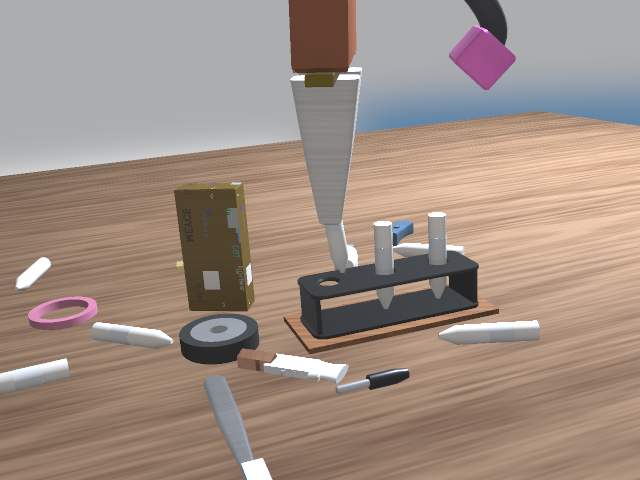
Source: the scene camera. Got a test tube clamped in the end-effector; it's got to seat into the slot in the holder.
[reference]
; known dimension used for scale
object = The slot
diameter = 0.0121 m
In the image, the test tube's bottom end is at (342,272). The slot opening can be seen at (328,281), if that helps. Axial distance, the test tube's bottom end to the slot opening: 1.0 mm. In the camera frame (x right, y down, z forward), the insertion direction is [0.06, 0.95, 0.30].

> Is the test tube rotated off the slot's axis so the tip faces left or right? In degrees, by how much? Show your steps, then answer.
Tip at (342,272)
30 mm back along its center line: (334,226)
If it were straight, that would be at (340,226)
The difference has a component of 6.1 px left
At about 1.64 px/mm, that's 6.1 / 1.64 = 3.7 mm
Its back end leans asin(3.7 / 30) = 7° that way, so its tip points right
=> 7° right

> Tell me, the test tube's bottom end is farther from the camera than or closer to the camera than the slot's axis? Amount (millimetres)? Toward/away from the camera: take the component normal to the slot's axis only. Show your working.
Tip at (342,272), slot at (328,281)
Gap along the axis ≈ 1.0 mm
Pushed straight in, it lands at (342,273)
Its miss has a component of 6.8 px farther from the camera
Scale that way ≈ 0.57 px/mm
Offset = 6.8 / 0.57 = 11.9 mm
=> 11.9 mm farther
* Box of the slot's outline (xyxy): [318, 277, 338, 285]
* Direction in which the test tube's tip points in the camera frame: [0.19, 0.94, 0.28]
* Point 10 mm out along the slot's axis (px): (327,265)
